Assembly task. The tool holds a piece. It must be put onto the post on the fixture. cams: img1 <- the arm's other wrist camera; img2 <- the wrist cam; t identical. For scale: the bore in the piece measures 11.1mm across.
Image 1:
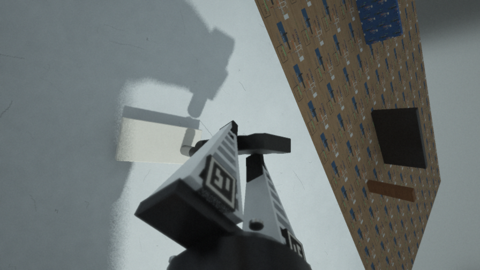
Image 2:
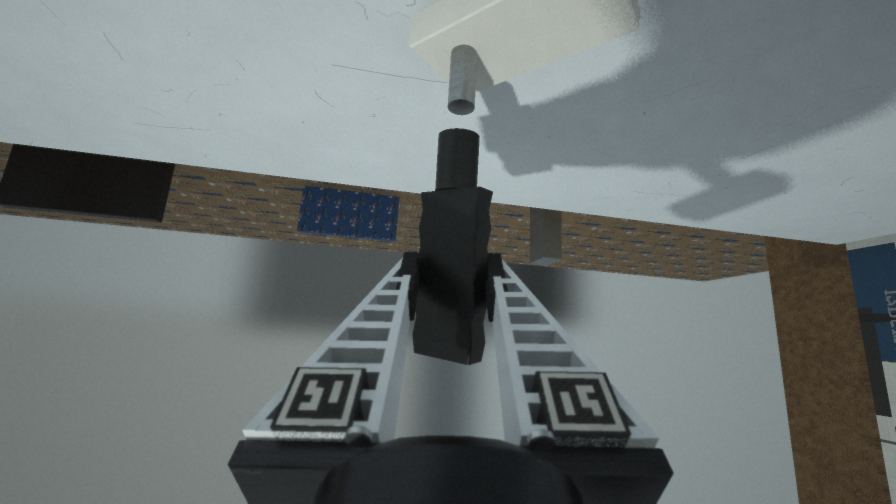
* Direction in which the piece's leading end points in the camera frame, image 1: [-0.67, 0.09, 0.73]
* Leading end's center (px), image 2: [459, 135]

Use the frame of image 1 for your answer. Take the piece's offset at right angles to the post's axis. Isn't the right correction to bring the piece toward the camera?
Yes

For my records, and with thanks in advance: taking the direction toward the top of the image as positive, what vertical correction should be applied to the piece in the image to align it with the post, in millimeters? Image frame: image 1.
-5 mm

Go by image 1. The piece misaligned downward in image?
No
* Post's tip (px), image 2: [461, 107]
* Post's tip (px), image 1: [194, 152]

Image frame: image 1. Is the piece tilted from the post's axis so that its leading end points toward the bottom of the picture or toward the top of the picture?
Down

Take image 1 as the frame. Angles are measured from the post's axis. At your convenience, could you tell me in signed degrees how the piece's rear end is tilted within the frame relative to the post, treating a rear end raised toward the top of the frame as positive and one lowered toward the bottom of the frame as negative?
+9°
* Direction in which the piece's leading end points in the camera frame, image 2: [0.06, -1.00, 0.05]
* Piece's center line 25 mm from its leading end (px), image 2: [455, 197]
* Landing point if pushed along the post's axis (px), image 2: [460, 115]
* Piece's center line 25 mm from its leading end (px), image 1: [218, 147]
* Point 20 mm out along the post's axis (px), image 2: [458, 154]
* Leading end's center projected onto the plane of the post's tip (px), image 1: [198, 148]
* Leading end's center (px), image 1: [202, 149]

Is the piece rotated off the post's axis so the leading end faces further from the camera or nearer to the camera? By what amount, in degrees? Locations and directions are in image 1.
Nearer, 5°
